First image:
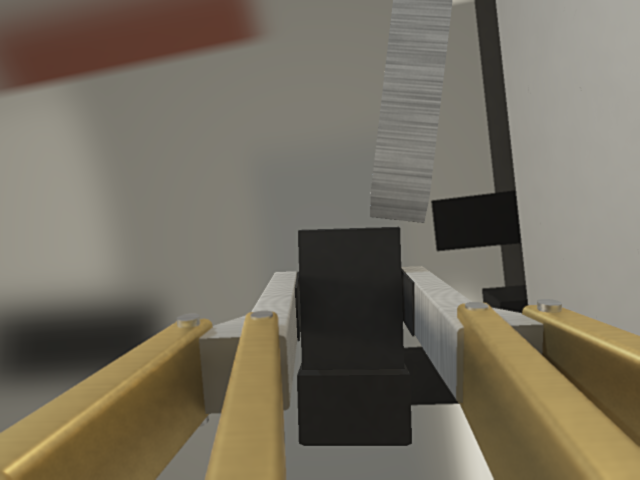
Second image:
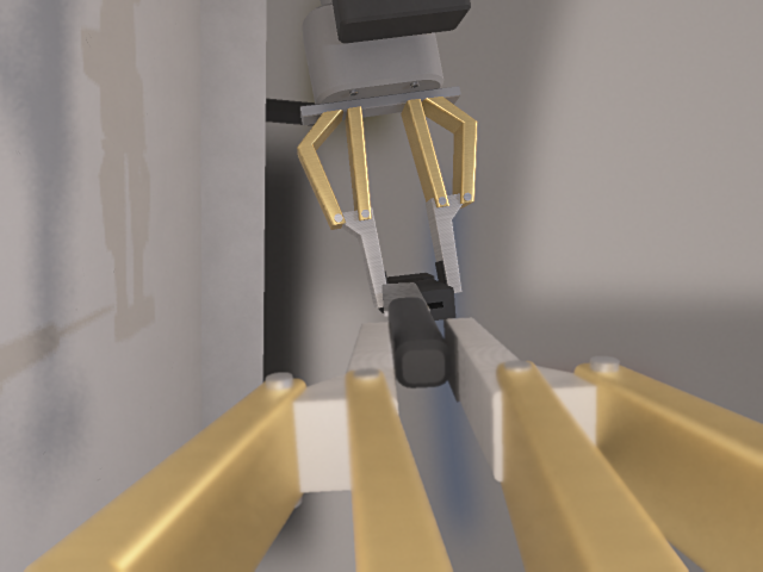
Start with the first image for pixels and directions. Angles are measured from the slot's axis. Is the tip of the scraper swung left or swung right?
It's swung left.
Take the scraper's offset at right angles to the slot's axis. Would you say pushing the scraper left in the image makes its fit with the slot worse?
No
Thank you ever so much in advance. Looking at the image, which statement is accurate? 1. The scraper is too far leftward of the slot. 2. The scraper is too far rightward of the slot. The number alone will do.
2
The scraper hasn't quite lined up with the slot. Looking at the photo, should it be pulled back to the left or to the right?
It should be pulled back to the left.
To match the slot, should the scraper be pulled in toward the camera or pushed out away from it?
Pushed out
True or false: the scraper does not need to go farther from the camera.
False
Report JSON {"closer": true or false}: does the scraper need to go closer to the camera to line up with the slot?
{"closer": false}
